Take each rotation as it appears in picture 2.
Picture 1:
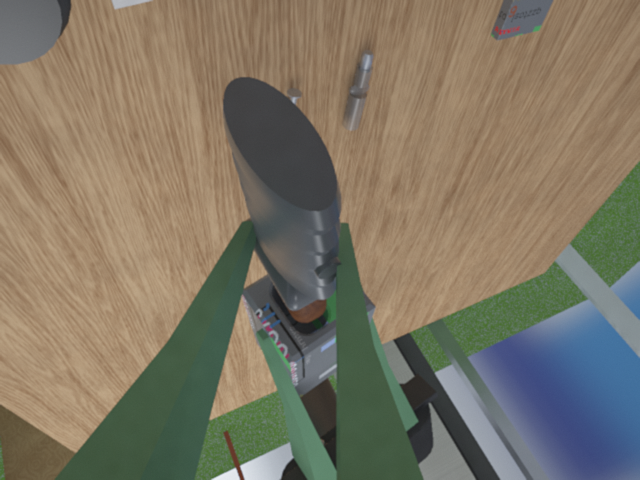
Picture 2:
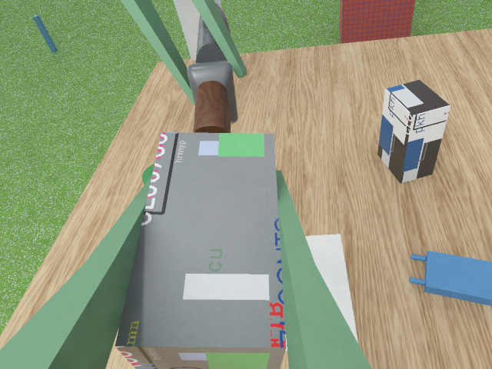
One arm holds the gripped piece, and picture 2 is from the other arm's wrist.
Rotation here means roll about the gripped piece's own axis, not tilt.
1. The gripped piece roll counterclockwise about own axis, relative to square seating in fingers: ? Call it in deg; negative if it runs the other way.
-32
